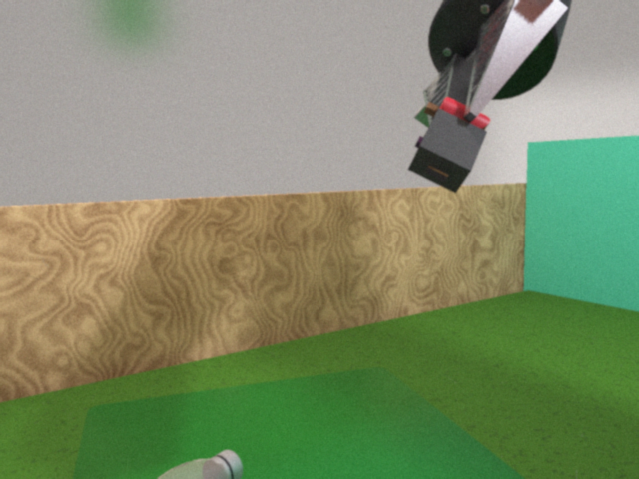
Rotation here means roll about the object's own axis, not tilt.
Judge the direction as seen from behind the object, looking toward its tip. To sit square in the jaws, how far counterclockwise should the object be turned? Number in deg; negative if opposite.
13.4

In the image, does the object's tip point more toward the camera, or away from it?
toward

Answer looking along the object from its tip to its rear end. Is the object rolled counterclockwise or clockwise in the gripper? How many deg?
13.4 degrees counterclockwise
